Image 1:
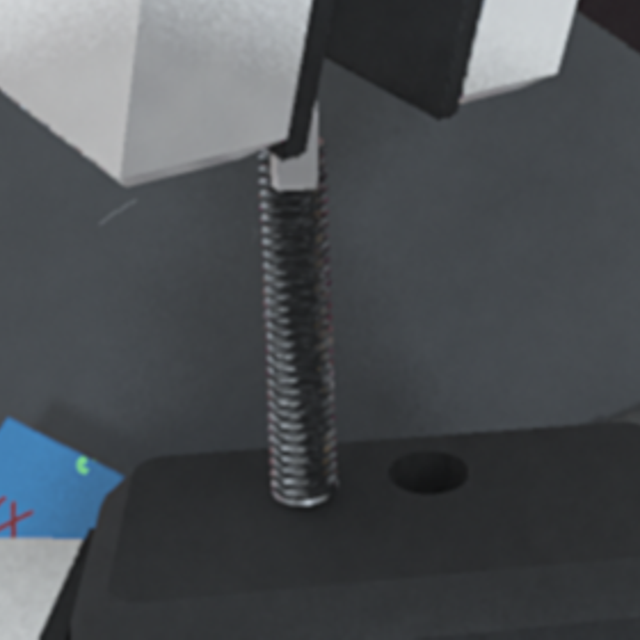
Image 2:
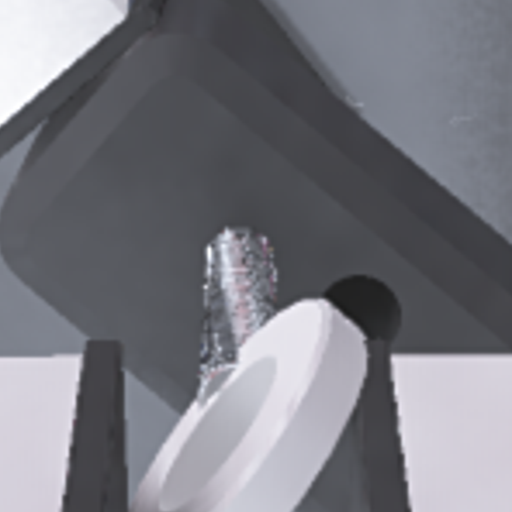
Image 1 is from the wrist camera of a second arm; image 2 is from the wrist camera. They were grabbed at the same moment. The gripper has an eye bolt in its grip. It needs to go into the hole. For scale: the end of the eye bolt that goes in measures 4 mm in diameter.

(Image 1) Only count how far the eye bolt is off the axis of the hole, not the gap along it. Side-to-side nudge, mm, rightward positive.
7.6 mm
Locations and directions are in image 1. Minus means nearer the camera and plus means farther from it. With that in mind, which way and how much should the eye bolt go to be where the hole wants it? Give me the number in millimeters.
+2.4 mm
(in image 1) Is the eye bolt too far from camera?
No
